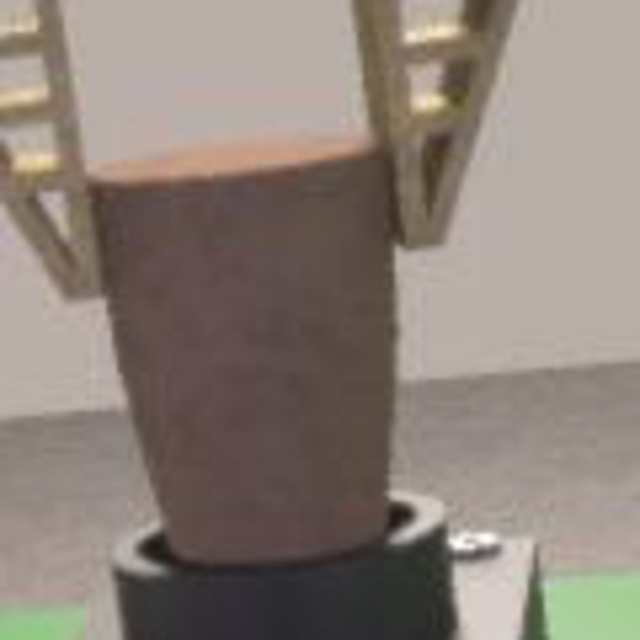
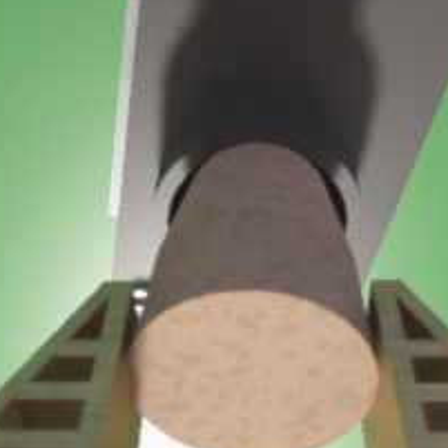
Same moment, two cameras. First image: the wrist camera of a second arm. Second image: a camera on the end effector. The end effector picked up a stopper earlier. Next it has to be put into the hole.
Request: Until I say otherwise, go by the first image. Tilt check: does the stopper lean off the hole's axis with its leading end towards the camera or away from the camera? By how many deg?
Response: Away, 0.5 deg
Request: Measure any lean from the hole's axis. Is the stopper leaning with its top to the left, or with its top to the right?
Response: Top to the right
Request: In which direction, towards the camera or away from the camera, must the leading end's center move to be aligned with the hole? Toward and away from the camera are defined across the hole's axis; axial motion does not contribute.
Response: Away
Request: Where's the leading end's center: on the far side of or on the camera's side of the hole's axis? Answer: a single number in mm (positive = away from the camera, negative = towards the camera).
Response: -3.8
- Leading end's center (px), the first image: (278, 535)
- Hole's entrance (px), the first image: (275, 530)
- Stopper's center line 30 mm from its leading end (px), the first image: (239, 192)
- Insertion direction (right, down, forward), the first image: [0.15, 0.98, 0.15]
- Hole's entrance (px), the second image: (256, 226)
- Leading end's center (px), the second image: (257, 205)
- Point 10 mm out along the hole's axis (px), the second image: (257, 271)
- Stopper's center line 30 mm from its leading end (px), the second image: (251, 364)
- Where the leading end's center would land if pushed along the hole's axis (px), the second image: (257, 203)
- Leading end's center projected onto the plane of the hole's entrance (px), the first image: (278, 540)
